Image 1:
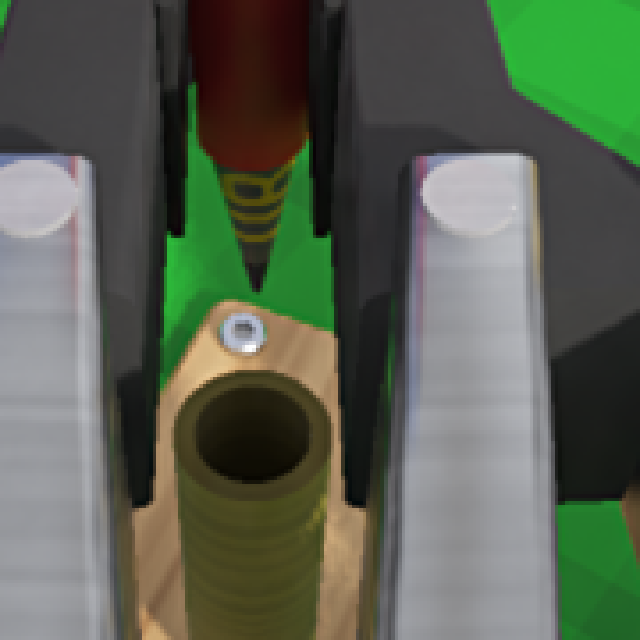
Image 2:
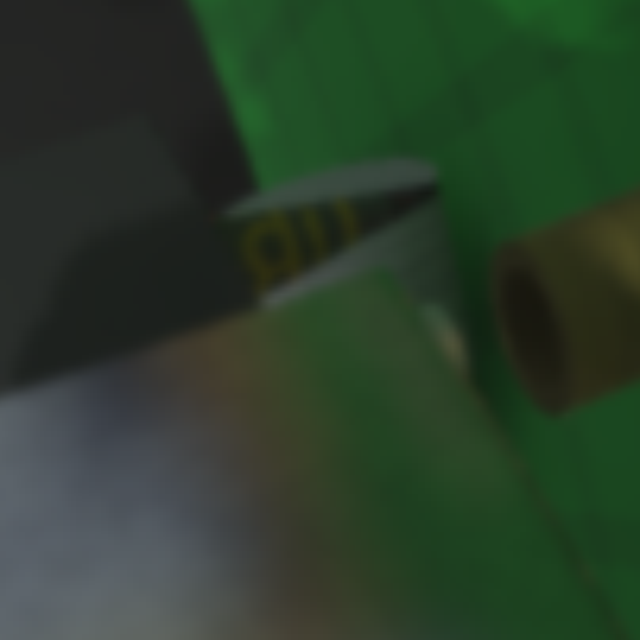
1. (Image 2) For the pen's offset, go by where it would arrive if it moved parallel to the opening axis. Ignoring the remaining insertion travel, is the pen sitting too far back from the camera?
Yes.

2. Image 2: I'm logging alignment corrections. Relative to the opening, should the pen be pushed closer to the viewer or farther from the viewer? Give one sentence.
It should be pushed closer to the viewer.

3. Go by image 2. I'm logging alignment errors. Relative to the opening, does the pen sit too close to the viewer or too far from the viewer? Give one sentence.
It sits too far from the viewer.

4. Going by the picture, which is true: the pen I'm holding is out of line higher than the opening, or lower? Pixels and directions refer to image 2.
higher

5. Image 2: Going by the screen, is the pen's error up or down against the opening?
The error is up on the screen.

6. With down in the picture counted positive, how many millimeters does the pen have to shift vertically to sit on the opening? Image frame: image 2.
11.6 mm

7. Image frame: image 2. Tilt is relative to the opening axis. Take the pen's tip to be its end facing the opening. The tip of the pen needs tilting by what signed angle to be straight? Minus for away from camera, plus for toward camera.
-2°
